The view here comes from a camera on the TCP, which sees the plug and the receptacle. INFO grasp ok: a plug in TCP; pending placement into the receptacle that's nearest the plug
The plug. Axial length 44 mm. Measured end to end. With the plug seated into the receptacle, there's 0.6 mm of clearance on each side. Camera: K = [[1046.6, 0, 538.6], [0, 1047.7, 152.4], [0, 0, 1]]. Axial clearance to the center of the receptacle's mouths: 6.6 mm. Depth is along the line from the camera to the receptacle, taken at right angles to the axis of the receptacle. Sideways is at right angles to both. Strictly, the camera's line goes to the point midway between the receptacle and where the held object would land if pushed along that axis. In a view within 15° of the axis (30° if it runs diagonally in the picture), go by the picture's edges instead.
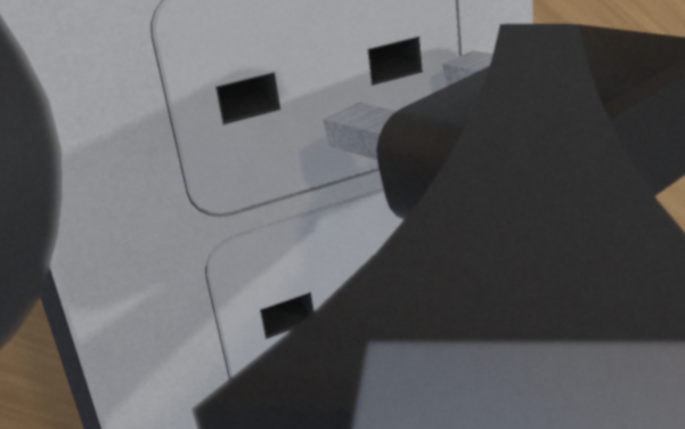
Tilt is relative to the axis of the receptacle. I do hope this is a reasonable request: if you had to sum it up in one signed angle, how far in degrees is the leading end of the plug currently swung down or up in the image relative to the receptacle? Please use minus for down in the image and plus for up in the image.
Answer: -20°
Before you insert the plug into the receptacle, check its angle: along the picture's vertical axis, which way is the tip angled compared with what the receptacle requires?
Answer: Down
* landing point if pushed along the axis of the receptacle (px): (384, 77)
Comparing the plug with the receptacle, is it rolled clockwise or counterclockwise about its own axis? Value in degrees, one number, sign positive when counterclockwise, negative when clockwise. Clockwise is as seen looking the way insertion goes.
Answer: 1
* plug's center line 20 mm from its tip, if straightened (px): (466, 155)
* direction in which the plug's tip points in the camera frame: [-0.73, -0.17, 0.66]
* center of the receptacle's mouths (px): (324, 79)
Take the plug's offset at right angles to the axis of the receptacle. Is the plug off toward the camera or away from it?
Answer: away
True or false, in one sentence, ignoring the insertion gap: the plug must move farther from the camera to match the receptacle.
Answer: False, it must not move farther from the camera.
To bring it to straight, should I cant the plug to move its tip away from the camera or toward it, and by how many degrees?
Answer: Tip away from the camera, 2°
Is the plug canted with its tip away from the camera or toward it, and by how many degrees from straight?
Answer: Tip toward the camera, 2°
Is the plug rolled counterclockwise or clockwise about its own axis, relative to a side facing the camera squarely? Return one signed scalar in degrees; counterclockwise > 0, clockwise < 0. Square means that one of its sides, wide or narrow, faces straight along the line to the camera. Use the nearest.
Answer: 30
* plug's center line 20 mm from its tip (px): (502, 116)
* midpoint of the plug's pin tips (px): (402, 95)
